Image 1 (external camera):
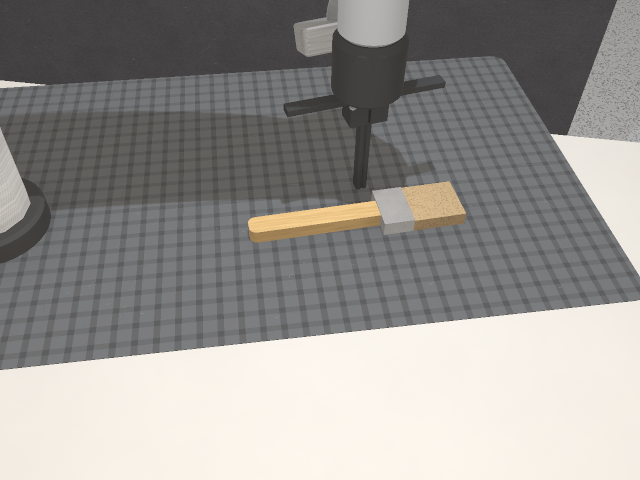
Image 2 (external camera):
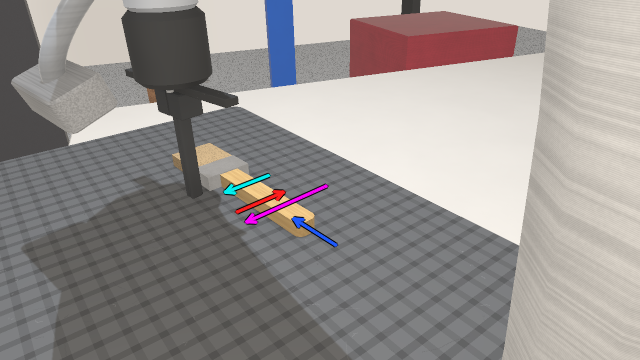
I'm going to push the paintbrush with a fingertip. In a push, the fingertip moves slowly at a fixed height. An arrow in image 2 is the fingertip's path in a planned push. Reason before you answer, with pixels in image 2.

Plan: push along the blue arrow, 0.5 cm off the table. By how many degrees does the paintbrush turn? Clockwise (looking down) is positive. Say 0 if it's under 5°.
Center of mass: (231, 178)
Path: (335, 245) to (294, 218)
Looking along the push, its line passes 0.1 cm right of the center of mass.
That leaves almost no lever to turn it.
Answer: 0
